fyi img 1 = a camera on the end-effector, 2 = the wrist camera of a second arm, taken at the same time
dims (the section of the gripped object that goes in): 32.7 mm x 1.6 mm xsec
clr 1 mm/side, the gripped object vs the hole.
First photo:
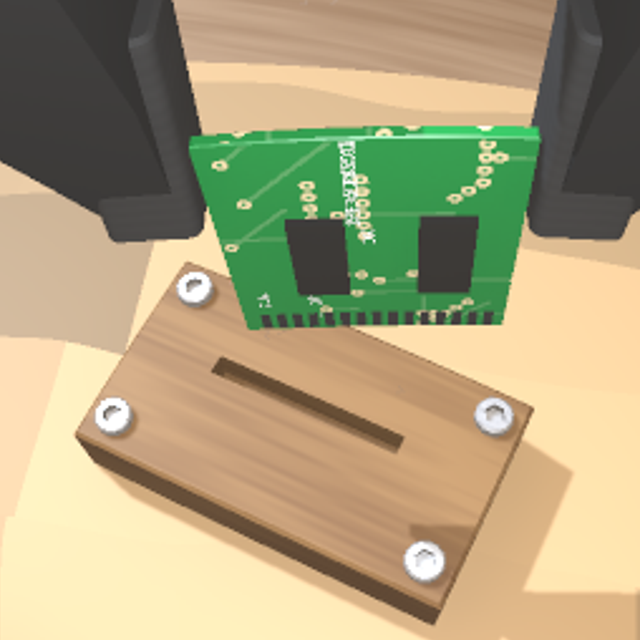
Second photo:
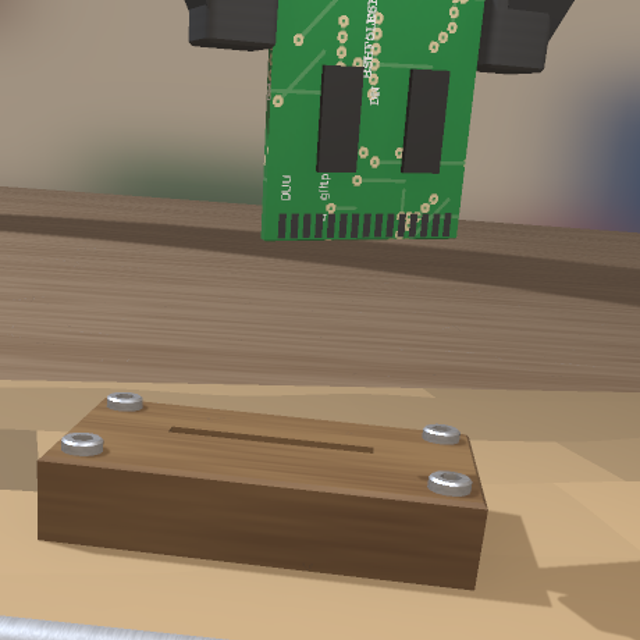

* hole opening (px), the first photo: (305, 403)
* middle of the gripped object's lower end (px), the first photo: (374, 321)
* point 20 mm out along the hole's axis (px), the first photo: (298, 344)
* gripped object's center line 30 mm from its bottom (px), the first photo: (366, 178)
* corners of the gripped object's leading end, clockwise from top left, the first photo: (249, 319), (501, 315), (501, 325), (248, 330)
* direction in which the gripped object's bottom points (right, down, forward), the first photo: [0.04, 0.25, 0.97]
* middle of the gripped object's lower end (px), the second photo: (361, 239)
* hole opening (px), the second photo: (270, 439)
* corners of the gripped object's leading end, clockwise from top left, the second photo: (260, 239), (451, 237), (456, 239), (264, 241)
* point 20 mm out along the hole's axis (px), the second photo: (280, 320)
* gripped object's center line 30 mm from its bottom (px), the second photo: (378, 24)
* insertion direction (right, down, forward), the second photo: [-0.07, 0.93, 0.37]
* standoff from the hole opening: 33.6 mm
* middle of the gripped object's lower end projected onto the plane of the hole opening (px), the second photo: (339, 445)
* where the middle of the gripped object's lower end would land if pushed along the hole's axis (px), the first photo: (371, 426)
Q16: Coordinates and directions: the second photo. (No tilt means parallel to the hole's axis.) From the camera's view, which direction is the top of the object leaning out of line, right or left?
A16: Left
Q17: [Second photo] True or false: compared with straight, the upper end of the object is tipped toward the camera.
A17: True
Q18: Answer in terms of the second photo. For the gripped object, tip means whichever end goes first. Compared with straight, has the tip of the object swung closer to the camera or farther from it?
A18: farther
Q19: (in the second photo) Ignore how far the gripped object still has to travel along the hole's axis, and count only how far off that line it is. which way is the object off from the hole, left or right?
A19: right
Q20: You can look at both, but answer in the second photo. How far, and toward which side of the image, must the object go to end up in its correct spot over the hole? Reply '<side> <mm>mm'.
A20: left 11.6mm
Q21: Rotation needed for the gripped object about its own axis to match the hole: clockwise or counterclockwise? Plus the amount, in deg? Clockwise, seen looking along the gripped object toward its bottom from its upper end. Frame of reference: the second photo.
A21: clockwise, 26°
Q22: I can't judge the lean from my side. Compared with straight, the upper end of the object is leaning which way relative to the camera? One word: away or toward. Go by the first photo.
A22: toward
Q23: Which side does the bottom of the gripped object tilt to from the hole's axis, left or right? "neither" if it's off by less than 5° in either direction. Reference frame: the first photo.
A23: neither
